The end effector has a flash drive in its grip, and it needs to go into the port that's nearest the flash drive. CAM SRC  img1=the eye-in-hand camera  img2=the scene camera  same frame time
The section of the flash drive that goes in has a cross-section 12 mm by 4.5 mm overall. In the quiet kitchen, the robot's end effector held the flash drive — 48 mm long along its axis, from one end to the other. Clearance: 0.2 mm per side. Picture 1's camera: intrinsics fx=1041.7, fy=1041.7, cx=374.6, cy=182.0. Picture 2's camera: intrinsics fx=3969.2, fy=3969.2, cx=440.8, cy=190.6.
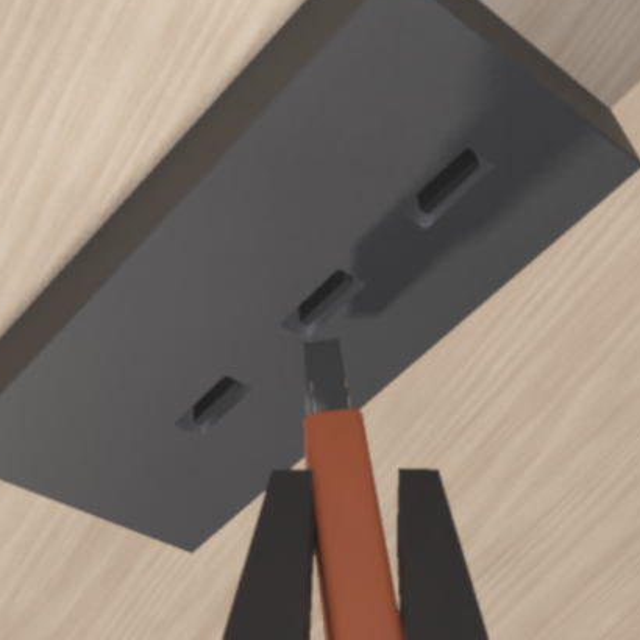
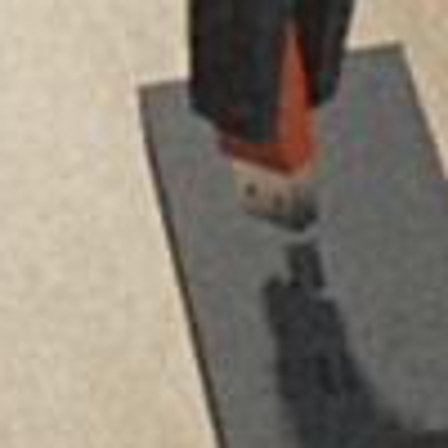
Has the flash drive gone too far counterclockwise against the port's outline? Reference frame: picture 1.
Yes
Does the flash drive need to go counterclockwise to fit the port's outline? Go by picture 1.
No
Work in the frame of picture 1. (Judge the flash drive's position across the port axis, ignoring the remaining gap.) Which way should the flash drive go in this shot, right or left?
It should go right.
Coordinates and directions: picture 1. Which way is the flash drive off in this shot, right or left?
It's off to the left.
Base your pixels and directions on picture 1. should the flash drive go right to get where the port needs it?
yes
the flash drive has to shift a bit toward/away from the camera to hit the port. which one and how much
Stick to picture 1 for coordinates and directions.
toward, 4.8 mm
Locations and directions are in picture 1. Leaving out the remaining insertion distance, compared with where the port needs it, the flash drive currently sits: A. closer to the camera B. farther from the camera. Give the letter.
B
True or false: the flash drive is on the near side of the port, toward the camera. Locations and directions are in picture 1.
False
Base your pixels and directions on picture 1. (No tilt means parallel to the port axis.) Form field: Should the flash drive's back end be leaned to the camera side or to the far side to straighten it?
The back end should be leaned 4° to the camera side.
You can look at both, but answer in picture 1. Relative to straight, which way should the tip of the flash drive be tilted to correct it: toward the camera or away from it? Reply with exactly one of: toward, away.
away
